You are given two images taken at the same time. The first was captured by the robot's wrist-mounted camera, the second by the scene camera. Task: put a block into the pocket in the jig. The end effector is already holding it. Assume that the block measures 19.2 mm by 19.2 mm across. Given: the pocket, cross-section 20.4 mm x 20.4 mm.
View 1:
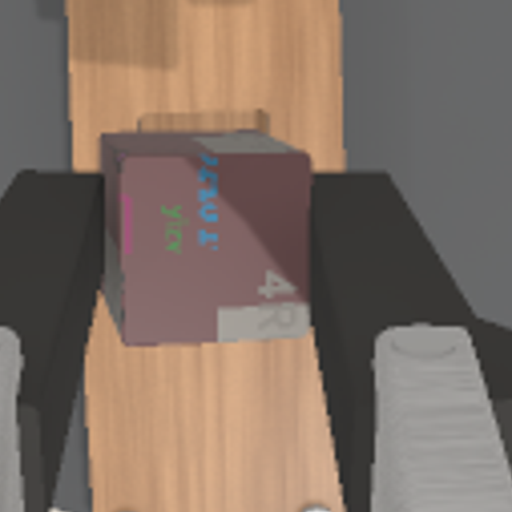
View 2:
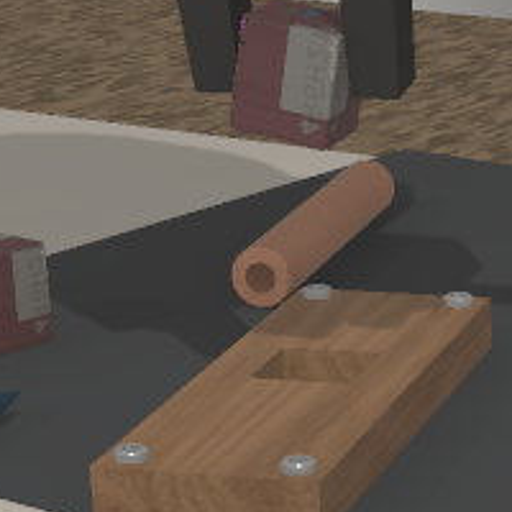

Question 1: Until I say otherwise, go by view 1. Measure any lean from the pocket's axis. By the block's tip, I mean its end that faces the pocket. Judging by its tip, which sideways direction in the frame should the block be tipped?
Right

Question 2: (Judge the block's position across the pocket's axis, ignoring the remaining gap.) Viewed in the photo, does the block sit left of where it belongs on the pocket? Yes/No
Yes

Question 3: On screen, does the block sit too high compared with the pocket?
Yes
